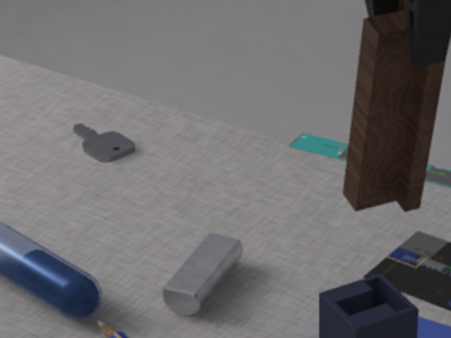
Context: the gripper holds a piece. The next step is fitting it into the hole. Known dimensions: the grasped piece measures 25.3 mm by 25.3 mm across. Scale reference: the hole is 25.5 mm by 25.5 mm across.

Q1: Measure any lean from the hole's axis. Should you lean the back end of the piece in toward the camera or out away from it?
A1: away
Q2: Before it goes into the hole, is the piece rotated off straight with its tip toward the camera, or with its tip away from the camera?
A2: It's rotated with its tip away from the camera.
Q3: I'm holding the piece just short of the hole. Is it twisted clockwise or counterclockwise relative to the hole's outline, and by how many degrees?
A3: Clockwise, 3 degrees.
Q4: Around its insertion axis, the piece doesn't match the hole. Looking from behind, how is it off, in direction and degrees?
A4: Clockwise by 3°
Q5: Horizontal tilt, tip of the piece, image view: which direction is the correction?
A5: Right
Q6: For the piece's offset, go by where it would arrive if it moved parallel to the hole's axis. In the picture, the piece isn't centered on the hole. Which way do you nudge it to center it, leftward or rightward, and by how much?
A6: Leftward, 3 mm
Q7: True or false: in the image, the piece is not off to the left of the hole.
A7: True
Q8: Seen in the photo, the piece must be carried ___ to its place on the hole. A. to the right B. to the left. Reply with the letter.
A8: B
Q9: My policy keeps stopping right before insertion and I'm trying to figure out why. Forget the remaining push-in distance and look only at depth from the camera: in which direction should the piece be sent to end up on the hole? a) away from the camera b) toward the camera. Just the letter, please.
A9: b
